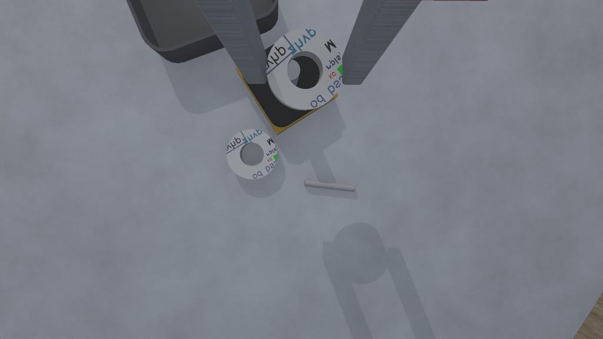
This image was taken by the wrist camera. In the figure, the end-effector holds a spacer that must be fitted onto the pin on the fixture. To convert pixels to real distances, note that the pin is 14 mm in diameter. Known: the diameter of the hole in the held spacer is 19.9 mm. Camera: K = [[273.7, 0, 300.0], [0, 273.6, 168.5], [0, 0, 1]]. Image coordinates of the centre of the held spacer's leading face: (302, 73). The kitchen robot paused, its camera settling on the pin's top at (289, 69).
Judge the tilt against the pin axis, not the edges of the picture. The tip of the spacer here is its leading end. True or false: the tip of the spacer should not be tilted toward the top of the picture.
True
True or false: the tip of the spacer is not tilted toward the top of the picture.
False
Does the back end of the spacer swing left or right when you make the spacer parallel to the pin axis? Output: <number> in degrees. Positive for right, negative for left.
-2
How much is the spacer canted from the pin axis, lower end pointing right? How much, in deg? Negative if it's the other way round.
-2
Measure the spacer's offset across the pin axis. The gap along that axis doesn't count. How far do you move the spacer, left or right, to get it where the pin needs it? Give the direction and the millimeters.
7 mm left
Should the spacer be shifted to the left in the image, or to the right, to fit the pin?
It should be shifted to the left.
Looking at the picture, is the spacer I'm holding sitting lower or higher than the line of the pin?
lower
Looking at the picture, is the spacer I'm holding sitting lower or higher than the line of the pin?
lower
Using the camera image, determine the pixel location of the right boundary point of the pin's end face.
(300, 69)
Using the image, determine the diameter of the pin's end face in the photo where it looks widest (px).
21
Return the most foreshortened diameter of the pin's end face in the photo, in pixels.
20
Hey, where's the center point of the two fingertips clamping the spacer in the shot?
(304, 69)
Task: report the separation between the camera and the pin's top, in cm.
19.8 cm
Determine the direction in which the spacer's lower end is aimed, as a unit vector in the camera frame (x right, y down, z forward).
[-0.11, -0.17, 0.98]
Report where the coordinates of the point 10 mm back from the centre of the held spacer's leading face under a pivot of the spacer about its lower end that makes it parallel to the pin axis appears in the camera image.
(304, 68)
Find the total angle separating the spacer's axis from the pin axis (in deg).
6
